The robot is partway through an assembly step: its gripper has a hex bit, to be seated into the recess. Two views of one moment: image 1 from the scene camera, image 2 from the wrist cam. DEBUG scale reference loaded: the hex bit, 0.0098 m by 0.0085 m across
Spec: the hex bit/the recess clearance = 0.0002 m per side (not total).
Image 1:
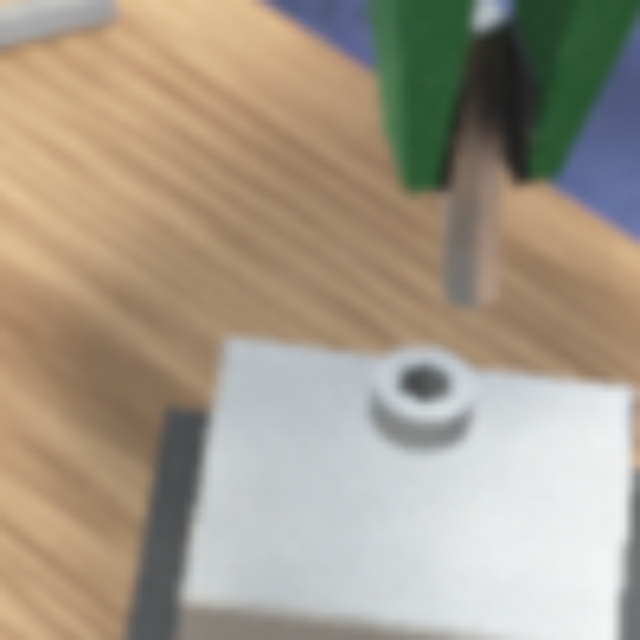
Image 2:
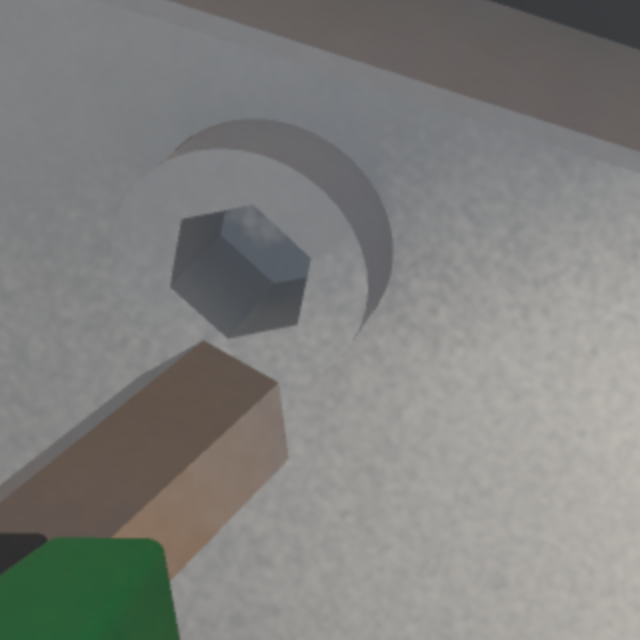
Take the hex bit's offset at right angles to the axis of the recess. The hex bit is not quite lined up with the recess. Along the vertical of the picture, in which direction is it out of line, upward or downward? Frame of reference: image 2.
Downward
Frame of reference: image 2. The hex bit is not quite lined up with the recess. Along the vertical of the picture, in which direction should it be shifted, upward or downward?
Upward
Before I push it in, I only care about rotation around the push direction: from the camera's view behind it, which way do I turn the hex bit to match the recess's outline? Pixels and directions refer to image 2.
Clockwise
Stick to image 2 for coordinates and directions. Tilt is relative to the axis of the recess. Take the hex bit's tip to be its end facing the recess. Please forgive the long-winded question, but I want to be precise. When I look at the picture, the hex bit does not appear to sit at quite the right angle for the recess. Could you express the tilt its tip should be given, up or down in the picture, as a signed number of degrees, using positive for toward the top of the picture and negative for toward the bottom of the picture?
+2°
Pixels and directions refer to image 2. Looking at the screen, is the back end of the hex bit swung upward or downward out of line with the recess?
upward
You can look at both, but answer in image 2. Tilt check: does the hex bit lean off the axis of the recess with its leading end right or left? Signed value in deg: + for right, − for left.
+6
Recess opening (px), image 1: (425, 383)
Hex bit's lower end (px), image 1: (469, 293)
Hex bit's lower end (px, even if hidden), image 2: (218, 414)
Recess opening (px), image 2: (240, 272)
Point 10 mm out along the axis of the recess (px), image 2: (195, 323)
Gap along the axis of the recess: 21.5 mm
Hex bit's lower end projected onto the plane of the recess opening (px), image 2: (312, 293)
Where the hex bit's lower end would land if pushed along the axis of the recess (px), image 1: (454, 386)
